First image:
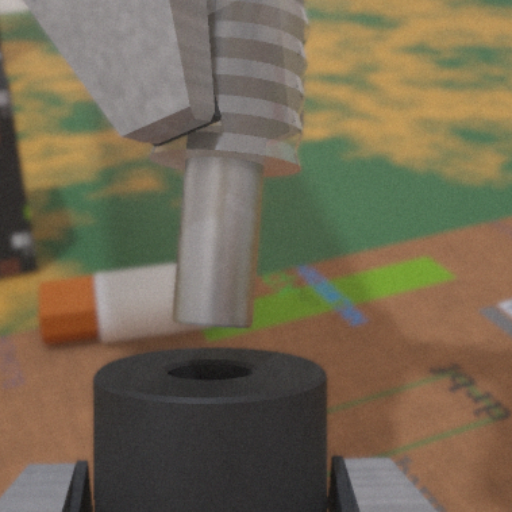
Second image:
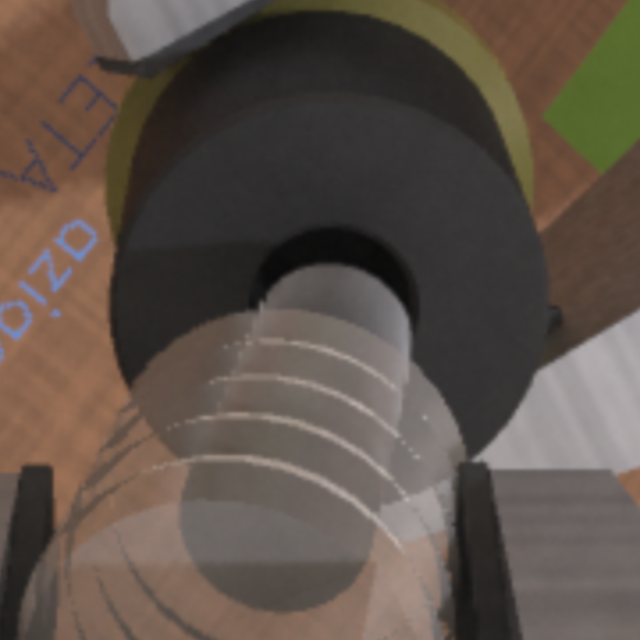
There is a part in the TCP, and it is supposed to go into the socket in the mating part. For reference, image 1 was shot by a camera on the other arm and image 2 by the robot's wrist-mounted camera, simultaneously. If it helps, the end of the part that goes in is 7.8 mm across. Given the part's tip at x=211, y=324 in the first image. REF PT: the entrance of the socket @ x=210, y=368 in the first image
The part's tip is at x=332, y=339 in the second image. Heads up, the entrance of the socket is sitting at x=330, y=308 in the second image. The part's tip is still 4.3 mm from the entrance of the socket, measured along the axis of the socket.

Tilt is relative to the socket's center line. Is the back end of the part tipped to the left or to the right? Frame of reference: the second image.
left

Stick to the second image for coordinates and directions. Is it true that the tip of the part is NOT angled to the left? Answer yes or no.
yes
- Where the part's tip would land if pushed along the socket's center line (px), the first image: x=212, y=369
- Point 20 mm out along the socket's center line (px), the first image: x=209, y=161

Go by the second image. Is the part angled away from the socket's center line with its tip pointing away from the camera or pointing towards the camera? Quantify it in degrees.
2 degrees away
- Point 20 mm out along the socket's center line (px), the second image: x=346, y=499
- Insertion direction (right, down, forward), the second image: [-0.03, -0.16, 0.99]
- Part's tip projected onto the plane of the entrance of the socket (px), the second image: x=330, y=305
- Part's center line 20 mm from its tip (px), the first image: x=228, y=121
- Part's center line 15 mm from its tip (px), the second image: x=289, y=478
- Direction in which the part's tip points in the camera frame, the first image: [-0.08, 0.99, -0.13]
